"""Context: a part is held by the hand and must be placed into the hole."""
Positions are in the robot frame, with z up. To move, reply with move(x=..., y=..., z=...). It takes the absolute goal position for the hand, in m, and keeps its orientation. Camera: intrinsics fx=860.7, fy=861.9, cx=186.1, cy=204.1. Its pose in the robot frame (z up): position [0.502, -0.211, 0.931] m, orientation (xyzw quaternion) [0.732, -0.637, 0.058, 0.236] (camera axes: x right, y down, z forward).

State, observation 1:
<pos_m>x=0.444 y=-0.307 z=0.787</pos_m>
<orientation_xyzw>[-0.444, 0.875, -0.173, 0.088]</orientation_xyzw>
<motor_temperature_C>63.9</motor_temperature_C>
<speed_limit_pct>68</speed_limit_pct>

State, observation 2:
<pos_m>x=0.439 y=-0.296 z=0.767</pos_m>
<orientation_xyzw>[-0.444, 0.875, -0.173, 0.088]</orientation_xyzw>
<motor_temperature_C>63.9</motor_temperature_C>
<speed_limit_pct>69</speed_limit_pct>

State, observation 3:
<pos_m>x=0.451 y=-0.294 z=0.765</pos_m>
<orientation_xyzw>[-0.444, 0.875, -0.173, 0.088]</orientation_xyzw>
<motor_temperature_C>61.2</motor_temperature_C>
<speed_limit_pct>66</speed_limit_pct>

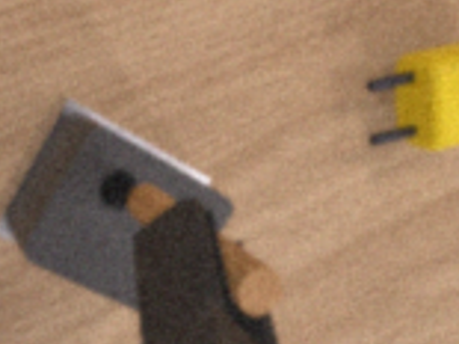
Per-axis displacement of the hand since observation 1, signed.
x=0.007 y=0.013 z=-0.022

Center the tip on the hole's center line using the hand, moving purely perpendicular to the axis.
move(x=0.449, y=-0.293, z=0.765)

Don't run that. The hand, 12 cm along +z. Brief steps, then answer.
Now at x=0.451 y=-0.294 z=0.765
Move by x=0.000 y=0.000 z=0.120
x: 0.451 + 0.000 = 0.451
y: -0.294 + 0.000 = -0.294
z: 0.765 + 0.120 = 0.885
=> move(x=0.451, y=-0.294, z=0.885)
